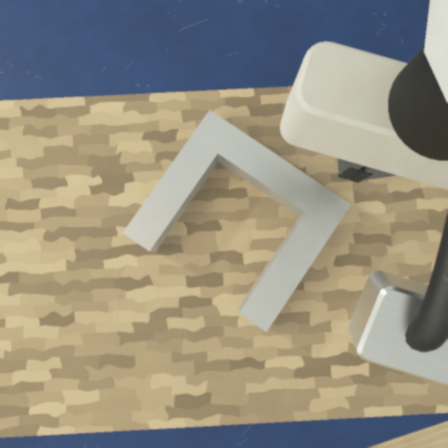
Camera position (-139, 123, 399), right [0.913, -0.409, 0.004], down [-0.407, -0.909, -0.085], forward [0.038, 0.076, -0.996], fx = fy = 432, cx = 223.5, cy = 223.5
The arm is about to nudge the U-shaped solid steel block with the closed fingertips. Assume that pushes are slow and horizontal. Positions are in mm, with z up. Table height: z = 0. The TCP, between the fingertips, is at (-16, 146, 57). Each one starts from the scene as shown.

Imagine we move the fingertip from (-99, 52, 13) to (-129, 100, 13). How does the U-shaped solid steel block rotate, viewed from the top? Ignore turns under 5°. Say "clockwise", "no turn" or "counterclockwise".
clockwise

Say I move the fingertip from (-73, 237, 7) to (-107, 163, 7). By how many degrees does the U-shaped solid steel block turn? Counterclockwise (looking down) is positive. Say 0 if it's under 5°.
19

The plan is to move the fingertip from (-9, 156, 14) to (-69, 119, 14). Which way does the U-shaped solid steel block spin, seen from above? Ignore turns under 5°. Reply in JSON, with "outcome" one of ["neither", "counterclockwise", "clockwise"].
{"outcome": "clockwise"}
